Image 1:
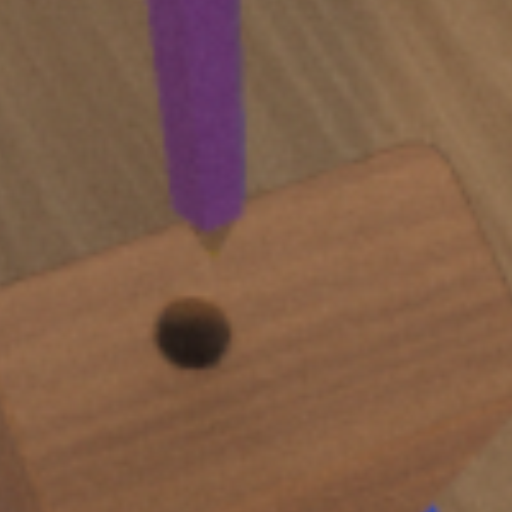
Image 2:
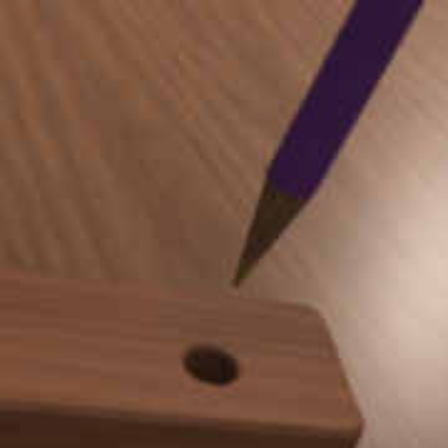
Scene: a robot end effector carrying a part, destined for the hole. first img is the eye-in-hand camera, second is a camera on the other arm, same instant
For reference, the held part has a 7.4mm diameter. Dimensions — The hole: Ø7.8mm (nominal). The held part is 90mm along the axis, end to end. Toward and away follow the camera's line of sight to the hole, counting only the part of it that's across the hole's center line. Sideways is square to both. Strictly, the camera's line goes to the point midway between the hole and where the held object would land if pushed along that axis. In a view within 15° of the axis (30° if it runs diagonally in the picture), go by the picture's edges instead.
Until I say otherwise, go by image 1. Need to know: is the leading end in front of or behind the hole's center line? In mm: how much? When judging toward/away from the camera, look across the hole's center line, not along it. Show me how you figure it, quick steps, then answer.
Image 1: leading end at x=214, y=254, hole at x=193, y=331
Image 2: leading end at x=235, y=285, hole at x=211, y=364
Let g be the gap along the axis, d the offset away from image 1's camera, and s the offset to the right in image 1
s ≈ -1.0 mm
In image 1 it looks 7.7 mm out along the axis: 0.33 g + 0.94 d + 0.01 s = 7.7
In image 2 it looks 10.7 mm out along the axis: 0.8 g - 0.54 d + 0.24 s = 10.7
Solving: g = 15.5 mm, d = 2.7 mm
=> 2.7 mm behind
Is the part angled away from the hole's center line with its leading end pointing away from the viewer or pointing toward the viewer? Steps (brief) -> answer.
Leading end at x=214, y=254
50 mm back along its center line: x=197, y=44
If it were straight, that would be at x=299, y=42
The difference has a component of 36.5 px toward the viewer
At about 11.55 px/mm, that's 36.5 / 11.55 = 3.2 mm
Its back end leans asin(3.2 / 50) = 4° that way, so its leading end points away from the viewer
=> Away
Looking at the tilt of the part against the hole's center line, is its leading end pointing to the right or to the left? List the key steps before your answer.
Leading end at x=214, y=254
50 mm back along its center line: x=197, y=44
If it were straight, that would be at x=299, y=42
The difference has a component of 93.6 px to the left
At about 12.8 px/mm, that's 93.6 / 12.8 = 7.3 mm
Its back end leans asin(7.3 / 50) = 8° that way, so its leading end points to the right
=> Right
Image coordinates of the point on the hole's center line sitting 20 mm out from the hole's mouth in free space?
x=219, y=267
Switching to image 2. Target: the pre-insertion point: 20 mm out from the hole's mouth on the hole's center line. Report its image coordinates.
x=249, y=246
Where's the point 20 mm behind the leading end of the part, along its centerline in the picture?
x=303, y=159
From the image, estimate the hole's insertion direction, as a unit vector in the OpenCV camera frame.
[-0.24, 0.80, 0.55]
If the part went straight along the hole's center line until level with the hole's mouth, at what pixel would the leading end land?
x=205, y=376
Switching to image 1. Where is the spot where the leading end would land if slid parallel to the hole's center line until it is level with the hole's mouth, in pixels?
x=194, y=304
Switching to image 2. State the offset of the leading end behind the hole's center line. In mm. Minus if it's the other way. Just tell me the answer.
-2.9
